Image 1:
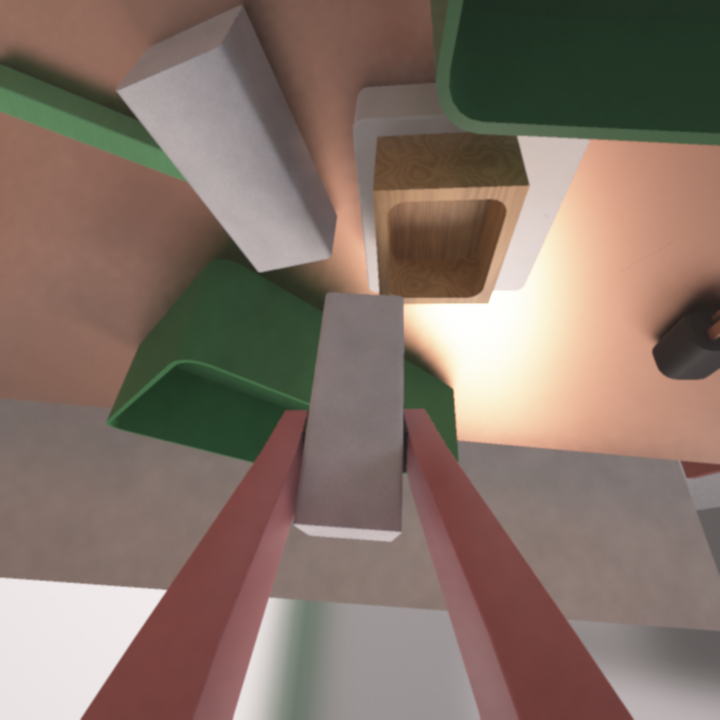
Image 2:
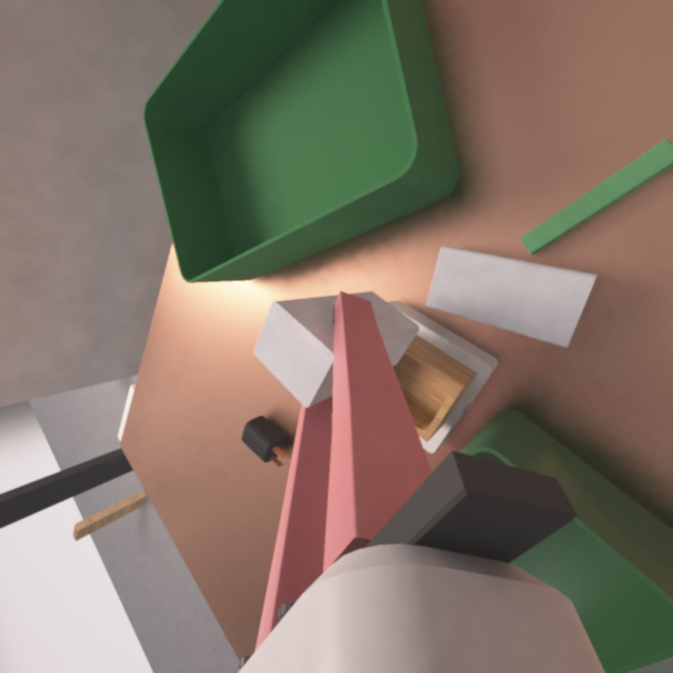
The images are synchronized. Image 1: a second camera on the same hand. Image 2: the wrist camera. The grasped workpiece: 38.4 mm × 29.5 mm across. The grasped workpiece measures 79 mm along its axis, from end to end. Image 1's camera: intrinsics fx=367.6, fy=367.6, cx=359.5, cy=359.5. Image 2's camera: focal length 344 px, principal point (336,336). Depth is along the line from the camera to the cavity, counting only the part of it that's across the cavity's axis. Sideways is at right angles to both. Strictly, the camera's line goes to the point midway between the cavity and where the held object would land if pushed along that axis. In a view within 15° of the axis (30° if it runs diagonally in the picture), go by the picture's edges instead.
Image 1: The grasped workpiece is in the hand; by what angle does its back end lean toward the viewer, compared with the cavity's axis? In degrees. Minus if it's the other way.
0

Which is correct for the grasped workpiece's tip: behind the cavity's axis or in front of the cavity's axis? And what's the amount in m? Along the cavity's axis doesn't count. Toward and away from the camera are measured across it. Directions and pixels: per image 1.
0.0283 m behind

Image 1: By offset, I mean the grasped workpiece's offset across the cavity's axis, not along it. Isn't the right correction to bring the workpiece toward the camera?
Yes

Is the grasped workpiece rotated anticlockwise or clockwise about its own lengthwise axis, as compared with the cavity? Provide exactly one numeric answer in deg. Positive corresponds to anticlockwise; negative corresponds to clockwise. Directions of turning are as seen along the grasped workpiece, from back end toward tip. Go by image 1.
-5

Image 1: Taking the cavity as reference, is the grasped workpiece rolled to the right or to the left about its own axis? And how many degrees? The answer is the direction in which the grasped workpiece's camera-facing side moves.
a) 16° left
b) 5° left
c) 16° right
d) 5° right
d

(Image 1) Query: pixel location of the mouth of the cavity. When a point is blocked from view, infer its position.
(440,256)

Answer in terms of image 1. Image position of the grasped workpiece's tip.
(364,323)

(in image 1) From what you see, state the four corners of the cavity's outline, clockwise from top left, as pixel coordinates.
(386,202), (511,198), (480,298), (389,298)

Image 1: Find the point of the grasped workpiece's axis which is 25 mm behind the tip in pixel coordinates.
(360,377)

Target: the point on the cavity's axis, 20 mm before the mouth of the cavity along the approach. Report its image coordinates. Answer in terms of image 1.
(442,301)

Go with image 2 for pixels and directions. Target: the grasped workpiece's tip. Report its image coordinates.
(382,328)

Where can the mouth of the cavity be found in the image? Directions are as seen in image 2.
(407,388)

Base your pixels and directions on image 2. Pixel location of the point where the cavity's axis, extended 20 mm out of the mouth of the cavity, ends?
(392,397)

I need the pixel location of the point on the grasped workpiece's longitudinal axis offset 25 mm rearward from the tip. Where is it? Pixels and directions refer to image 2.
(360,334)

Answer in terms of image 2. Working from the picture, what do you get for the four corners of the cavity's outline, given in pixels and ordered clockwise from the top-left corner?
(390,344), (454,387), (424,433), (367,389)

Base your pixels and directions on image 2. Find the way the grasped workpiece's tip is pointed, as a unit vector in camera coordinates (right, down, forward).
[0.59, -0.16, 0.79]

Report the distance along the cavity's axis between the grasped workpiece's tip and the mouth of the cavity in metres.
0.0092 m

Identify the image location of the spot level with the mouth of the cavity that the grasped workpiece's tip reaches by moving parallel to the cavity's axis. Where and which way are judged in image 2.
(390,325)

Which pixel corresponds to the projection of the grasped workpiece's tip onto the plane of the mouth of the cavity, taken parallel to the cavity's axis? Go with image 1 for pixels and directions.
(365,306)

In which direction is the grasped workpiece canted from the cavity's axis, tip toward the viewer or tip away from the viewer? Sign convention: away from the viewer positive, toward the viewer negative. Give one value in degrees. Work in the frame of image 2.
0

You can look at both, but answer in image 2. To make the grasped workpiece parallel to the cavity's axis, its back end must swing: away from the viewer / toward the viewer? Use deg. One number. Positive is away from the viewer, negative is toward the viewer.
0
